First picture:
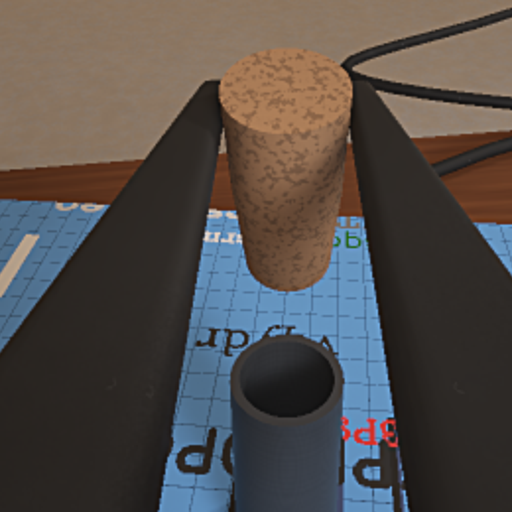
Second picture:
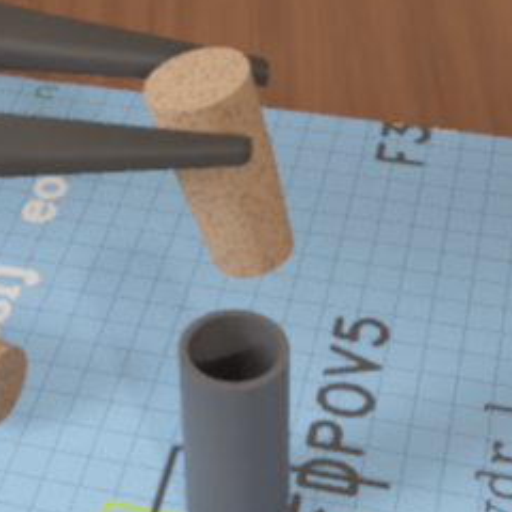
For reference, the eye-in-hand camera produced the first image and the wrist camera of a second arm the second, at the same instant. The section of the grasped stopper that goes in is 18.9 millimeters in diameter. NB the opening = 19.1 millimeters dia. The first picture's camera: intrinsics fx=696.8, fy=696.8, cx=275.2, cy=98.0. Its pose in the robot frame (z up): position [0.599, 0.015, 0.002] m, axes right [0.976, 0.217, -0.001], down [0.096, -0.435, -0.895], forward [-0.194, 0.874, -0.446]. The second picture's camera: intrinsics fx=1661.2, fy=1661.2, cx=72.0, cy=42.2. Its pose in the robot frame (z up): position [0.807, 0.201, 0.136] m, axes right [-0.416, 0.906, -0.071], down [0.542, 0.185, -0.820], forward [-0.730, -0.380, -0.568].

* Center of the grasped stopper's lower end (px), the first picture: x=288, y=255
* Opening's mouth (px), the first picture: x=287, y=377
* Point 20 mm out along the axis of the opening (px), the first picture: x=287, y=300
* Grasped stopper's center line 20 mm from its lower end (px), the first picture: x=287, y=183
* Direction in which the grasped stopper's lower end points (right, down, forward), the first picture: [0.02, 0.76, 0.65]
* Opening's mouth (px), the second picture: x=233, y=348
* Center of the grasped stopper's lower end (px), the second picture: x=253, y=250
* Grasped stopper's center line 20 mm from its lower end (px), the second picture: x=226, y=170
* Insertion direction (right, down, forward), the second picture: [0.07, 0.82, 0.57]
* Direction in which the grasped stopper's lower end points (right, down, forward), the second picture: [0.31, 0.82, 0.48]
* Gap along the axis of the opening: 2.73 cm
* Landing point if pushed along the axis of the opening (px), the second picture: x=254, y=350
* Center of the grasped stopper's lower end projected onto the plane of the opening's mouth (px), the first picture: x=287, y=360

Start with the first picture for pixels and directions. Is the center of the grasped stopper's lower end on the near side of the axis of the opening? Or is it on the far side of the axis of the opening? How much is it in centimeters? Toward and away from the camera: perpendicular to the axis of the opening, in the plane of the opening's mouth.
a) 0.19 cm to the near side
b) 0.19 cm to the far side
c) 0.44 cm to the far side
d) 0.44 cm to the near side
c

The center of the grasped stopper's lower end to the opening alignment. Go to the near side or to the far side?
Near side

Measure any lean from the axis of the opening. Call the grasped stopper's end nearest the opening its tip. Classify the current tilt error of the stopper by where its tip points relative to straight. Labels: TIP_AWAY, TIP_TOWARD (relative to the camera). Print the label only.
TIP_AWAY

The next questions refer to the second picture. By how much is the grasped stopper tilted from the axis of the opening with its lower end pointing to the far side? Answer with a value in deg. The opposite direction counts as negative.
-3
